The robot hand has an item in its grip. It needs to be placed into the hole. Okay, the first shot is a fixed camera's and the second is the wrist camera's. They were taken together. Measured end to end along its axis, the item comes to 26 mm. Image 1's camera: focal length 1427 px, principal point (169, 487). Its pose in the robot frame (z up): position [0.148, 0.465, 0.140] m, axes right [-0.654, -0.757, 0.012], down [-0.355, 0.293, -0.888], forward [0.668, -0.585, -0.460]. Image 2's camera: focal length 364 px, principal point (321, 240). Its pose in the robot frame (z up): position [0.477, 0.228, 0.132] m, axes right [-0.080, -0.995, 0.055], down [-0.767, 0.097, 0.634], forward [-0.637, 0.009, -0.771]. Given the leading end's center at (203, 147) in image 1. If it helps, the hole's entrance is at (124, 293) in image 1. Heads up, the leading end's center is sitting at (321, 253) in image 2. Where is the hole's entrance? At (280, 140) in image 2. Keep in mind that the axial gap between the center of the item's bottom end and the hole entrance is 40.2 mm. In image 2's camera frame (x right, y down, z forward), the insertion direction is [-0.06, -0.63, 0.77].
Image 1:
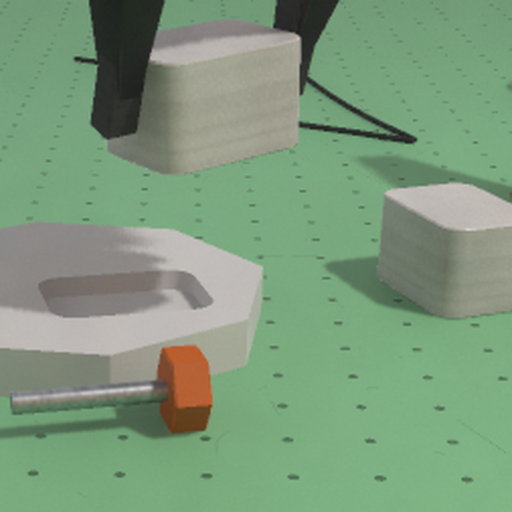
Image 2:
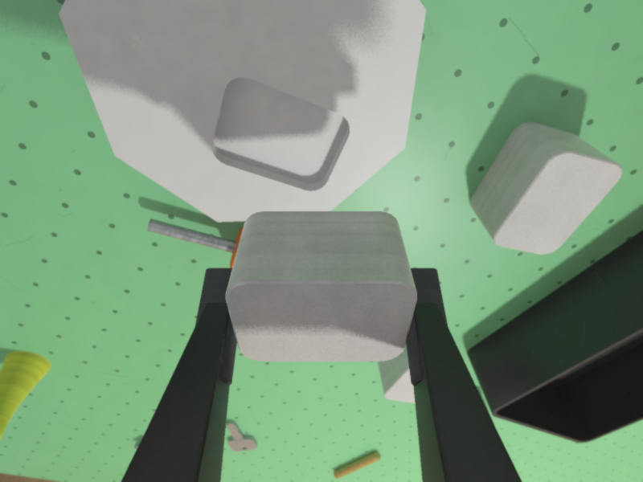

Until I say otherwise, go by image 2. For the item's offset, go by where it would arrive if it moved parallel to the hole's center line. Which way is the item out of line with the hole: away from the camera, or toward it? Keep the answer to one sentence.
It is out of line away from the camera.

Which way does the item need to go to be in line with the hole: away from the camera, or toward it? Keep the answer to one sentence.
It needs to go toward the camera.

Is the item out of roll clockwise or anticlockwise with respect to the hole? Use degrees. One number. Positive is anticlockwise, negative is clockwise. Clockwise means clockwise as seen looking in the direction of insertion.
22

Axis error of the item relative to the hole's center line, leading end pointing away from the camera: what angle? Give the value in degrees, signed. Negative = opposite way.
-1

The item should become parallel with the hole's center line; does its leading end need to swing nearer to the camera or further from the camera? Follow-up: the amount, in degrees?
1 degree further

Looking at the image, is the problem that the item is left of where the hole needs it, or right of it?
It's right of it.

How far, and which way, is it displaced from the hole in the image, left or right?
12.3 mm right

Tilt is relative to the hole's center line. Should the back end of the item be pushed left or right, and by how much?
Right, 3°

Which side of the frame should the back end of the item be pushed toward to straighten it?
Right

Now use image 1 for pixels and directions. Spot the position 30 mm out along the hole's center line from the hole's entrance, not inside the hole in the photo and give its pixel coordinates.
(124, 180)

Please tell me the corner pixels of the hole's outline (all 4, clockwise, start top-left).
(34, 279), (188, 268), (219, 307), (53, 319)

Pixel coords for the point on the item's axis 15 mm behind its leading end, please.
(202, 86)

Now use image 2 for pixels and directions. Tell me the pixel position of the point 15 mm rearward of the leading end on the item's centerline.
(321, 292)

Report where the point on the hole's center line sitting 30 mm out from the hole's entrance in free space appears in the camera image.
(277, 185)

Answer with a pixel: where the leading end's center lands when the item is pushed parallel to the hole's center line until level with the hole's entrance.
(315, 182)

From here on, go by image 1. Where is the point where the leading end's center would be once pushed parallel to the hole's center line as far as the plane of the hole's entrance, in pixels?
(199, 302)

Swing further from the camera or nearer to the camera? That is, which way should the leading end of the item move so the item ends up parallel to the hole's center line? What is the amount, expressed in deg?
2 degrees nearer

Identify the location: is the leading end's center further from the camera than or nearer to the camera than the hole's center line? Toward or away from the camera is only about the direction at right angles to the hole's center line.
nearer

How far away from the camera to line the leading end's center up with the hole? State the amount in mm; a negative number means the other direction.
6.6
